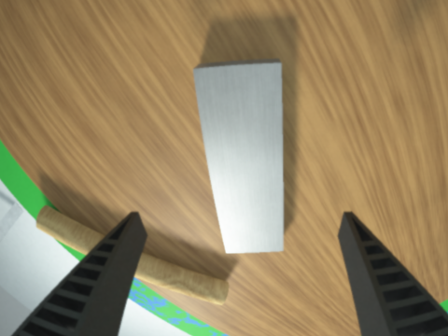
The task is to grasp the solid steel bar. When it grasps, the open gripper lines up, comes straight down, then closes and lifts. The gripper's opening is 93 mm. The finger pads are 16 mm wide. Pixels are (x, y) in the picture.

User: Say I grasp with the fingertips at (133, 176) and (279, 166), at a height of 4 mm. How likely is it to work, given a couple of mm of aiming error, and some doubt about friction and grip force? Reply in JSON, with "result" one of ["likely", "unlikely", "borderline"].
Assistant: {"result": "borderline"}
